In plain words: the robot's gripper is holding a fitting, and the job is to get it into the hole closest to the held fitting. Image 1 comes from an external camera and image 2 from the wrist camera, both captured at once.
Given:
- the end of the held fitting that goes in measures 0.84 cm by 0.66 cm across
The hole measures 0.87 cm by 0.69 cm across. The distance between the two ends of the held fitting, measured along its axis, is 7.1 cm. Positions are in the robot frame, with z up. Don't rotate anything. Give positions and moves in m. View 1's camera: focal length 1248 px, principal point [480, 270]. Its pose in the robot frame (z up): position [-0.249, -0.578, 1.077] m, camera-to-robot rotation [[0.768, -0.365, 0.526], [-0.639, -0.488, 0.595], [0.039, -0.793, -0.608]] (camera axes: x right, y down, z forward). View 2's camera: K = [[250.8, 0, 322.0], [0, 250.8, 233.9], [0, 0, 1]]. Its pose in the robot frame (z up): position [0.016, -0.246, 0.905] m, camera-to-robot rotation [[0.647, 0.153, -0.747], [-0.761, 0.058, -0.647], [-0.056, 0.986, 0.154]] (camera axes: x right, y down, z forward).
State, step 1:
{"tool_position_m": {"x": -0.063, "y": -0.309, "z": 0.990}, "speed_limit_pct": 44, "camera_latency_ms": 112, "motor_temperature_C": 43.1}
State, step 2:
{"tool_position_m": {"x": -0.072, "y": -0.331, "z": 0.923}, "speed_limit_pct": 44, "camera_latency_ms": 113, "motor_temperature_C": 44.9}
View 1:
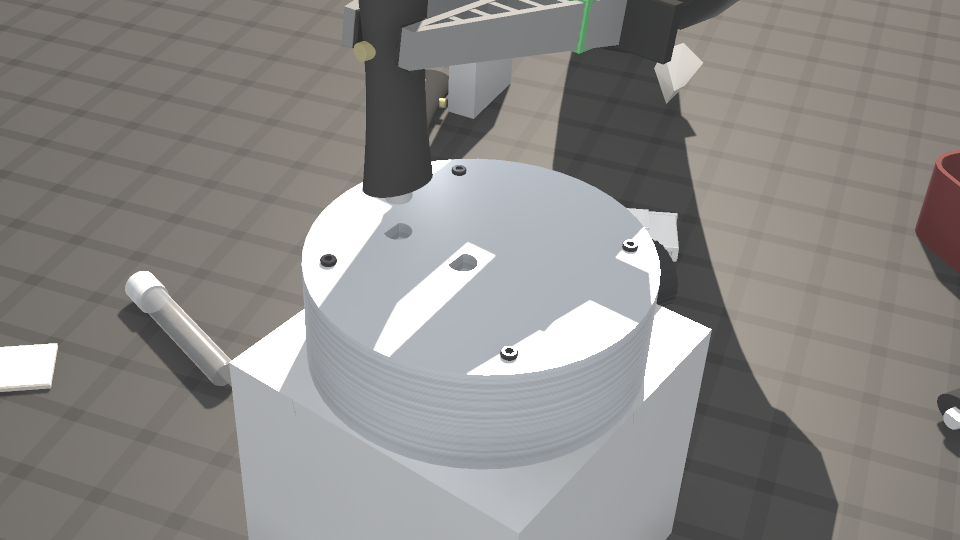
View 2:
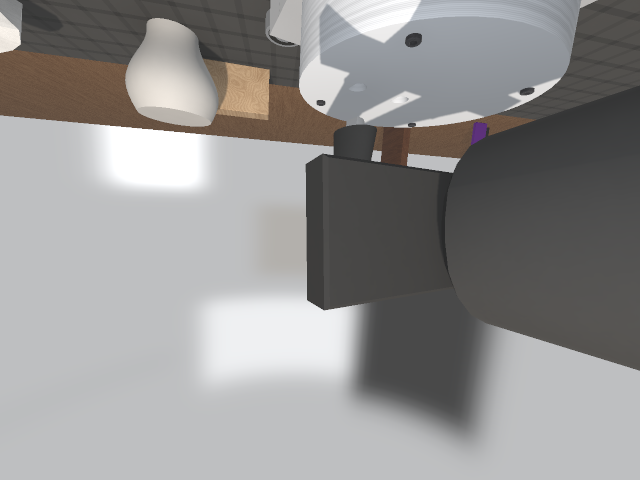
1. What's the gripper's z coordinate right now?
0.923
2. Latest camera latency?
113 ms
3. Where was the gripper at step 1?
{"x": -0.063, "y": -0.309, "z": 0.990}
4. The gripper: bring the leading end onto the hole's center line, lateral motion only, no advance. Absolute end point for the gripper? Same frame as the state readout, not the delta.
{"x": -0.071, "y": -0.330, "z": 0.923}
